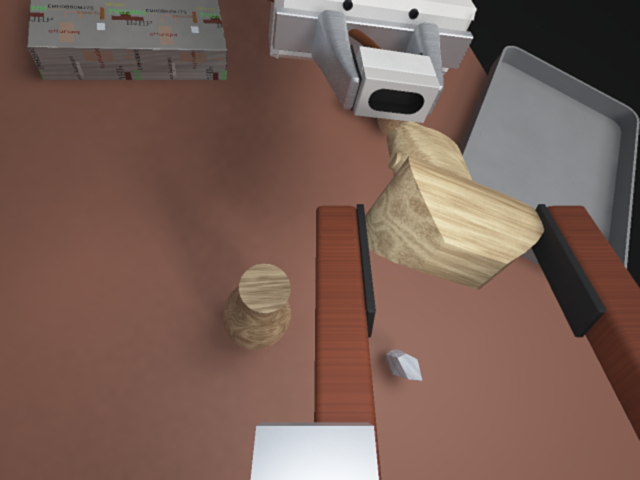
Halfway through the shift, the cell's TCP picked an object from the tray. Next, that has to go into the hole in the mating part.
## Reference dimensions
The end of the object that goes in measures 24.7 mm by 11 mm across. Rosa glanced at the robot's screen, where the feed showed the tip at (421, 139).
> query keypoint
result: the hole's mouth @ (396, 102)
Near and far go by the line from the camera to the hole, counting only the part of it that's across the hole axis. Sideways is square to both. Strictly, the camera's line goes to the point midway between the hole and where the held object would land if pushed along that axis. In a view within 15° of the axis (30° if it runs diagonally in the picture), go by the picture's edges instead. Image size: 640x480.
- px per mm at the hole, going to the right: 2.4
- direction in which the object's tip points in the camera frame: [0.00, -0.72, 0.69]
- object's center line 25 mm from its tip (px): (433, 178)
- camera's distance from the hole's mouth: 19.0 cm
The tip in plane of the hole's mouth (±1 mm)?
no
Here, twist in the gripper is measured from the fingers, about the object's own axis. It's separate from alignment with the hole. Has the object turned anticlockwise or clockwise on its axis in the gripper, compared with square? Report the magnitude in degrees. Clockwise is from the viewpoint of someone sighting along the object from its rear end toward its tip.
25° clockwise
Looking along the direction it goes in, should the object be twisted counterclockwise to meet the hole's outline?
Yes.
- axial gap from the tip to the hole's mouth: 25.8 mm
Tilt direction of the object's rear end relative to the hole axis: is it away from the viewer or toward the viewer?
toward
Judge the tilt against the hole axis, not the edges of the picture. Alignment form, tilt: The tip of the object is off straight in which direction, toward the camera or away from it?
The tip is off straight by 10° away from the camera.
